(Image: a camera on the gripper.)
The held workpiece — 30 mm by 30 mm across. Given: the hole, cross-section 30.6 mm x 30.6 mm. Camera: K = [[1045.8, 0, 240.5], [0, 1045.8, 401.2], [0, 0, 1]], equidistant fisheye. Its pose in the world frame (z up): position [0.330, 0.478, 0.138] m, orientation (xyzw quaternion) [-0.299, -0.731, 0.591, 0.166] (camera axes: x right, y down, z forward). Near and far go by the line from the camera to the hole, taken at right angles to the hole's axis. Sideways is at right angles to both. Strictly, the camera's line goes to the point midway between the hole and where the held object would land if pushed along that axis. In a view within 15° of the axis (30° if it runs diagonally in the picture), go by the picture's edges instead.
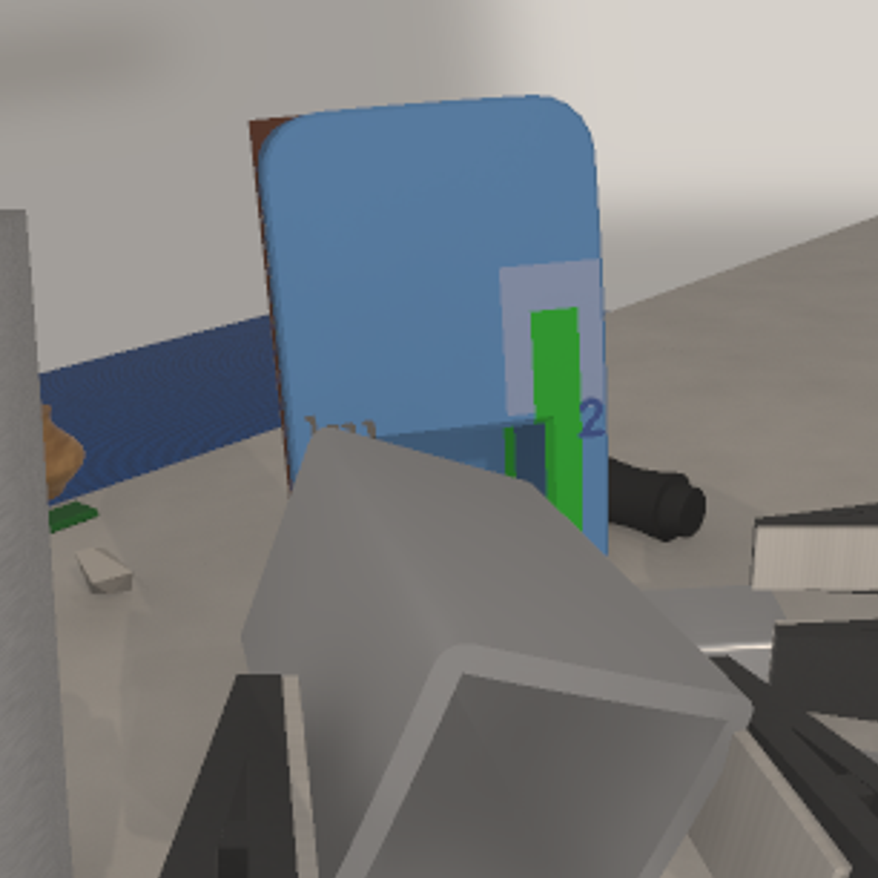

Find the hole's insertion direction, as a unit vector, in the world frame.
[-0.64, -0.77, 0.00]
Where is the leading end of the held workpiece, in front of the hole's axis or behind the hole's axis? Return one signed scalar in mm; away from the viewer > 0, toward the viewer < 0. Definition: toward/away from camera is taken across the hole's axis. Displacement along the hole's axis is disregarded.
-10
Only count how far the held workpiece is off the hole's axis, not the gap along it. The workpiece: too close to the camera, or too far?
Too close
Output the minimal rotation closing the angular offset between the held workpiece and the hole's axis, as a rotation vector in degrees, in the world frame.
[2, -2, -6]
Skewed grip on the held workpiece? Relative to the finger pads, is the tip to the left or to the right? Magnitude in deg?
left, 6.4 deg
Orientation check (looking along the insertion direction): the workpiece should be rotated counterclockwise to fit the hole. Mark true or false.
True
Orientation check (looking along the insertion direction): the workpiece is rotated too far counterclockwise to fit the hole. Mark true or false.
False
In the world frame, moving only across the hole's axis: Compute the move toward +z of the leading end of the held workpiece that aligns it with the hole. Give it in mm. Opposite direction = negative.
-7
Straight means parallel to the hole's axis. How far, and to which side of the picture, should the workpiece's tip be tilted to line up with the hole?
5.1° to the right
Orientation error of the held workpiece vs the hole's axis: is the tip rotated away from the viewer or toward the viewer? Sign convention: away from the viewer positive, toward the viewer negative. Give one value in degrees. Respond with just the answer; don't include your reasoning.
-4.3
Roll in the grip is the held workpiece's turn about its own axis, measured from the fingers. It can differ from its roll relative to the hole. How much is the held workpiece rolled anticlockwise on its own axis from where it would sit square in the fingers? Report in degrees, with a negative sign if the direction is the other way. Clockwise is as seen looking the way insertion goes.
-17.7
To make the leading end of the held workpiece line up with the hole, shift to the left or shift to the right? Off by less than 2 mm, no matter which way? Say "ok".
right
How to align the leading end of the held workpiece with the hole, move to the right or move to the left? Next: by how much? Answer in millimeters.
right, 9 mm
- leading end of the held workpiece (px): (390, 568)
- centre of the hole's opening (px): (448, 536)
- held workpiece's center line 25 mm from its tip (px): (449, 672)
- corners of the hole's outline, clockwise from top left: (336, 448), (546, 424), (549, 616), (352, 641)
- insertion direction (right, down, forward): [0.00, -0.25, 0.97]
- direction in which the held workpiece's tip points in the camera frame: [-0.11, -0.28, 0.95]
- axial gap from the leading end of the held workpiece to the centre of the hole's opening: 24 mm
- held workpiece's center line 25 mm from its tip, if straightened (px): (423, 667)
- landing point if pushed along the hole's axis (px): (368, 501)
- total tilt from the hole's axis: 6.6 deg
